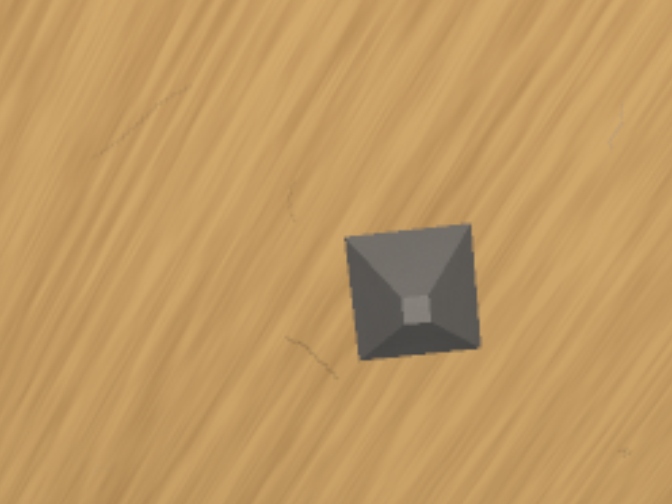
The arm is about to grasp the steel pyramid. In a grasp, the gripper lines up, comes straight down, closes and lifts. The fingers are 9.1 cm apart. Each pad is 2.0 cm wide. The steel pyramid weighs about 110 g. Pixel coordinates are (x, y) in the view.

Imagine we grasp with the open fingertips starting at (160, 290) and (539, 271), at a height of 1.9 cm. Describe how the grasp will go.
It's held firmly, and lifts cleanly.
